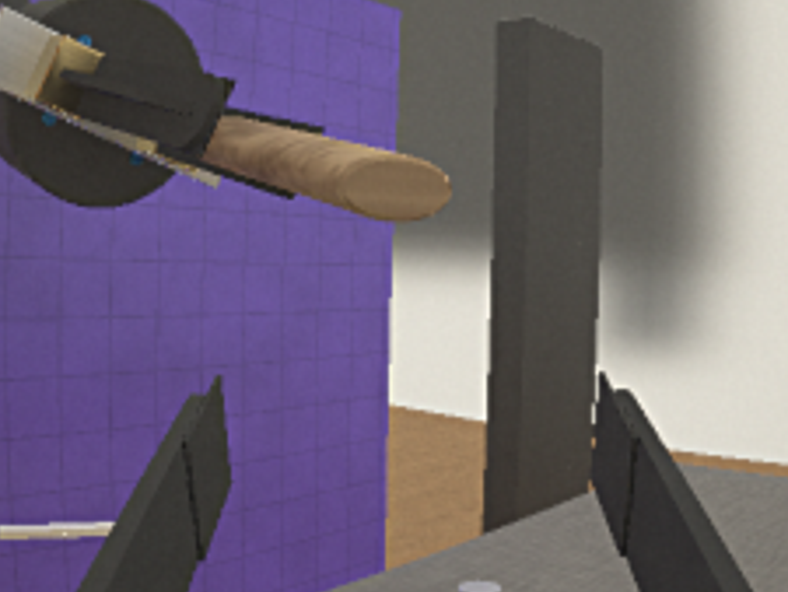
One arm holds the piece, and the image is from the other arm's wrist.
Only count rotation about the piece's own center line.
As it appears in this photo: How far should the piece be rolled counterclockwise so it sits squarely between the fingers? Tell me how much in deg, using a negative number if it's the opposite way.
-17.9
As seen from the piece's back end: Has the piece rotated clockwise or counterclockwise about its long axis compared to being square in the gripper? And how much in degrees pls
17.9° clockwise
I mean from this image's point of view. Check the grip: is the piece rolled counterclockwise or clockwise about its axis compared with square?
counterclockwise
